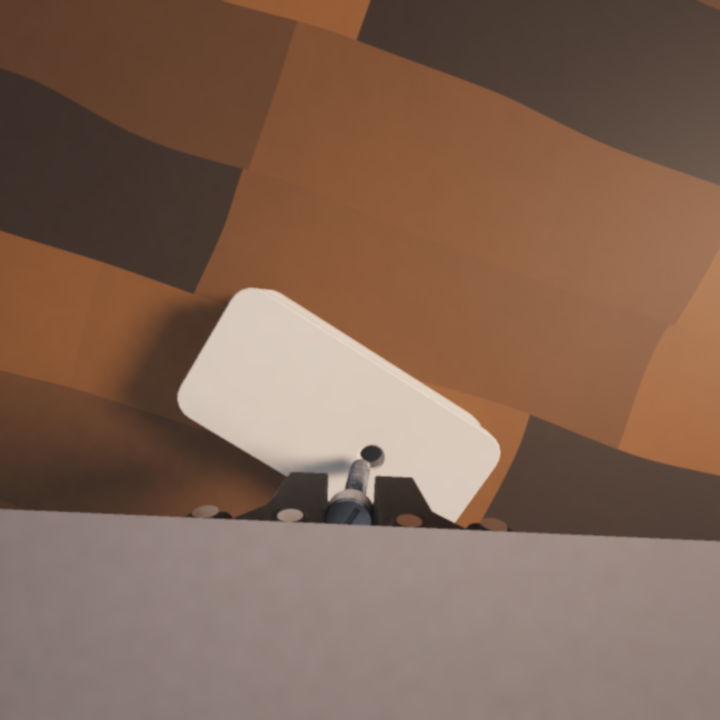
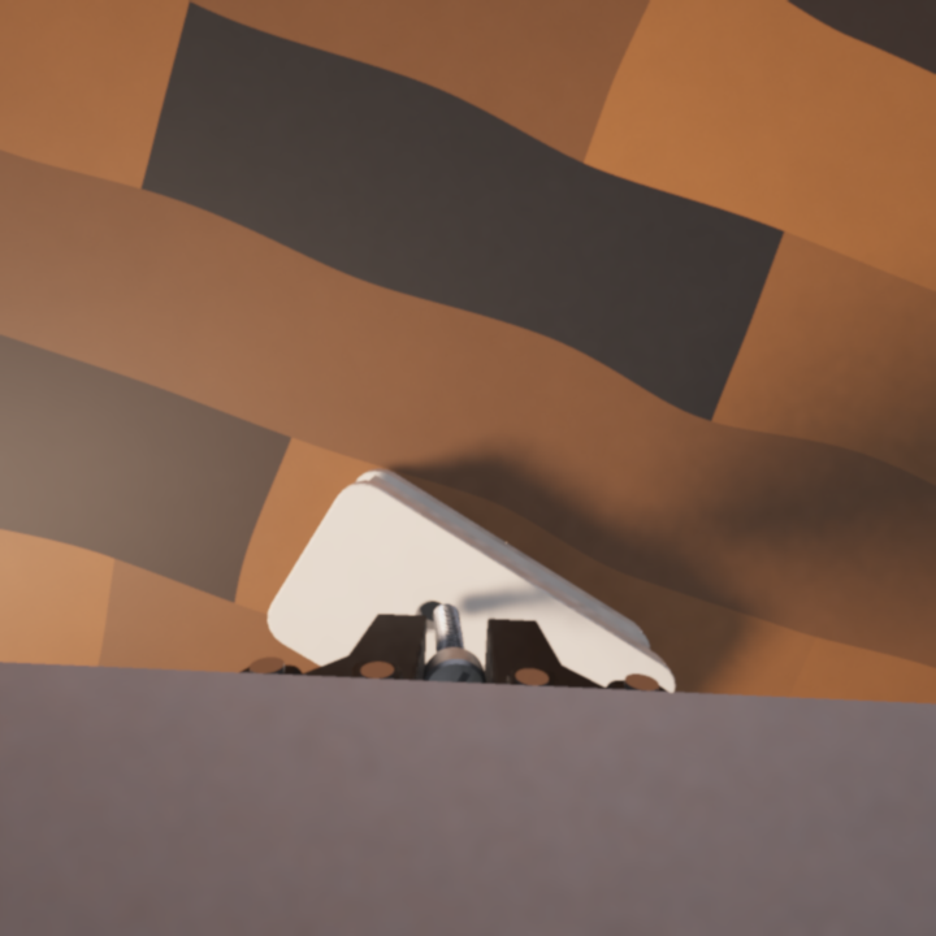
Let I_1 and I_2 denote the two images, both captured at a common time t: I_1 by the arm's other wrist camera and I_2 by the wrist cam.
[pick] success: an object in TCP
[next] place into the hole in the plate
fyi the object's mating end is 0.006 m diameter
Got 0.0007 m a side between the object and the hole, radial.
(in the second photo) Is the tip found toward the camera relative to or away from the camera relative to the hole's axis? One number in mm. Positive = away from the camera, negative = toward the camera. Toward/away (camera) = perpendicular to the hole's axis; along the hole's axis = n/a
-2
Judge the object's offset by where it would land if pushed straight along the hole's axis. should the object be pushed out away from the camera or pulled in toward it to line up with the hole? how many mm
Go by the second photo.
pushed out away from the camera, 2 mm
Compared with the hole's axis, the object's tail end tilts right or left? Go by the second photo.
right
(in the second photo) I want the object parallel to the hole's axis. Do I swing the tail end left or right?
left
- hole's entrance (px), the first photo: (371, 457)
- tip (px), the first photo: (360, 467)
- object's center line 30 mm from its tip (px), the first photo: (349, 516)
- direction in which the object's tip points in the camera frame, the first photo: [0.09, -0.14, 0.99]
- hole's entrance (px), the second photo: (433, 616)
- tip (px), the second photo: (446, 614)
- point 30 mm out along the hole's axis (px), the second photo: (423, 681)
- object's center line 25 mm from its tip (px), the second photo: (452, 669)
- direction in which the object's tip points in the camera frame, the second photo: [-0.08, -0.16, 0.98]
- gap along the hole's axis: 4 mm
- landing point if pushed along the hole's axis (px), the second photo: (446, 608)
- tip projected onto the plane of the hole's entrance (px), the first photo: (360, 463)
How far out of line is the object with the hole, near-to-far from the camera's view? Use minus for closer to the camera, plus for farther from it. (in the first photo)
+2 mm
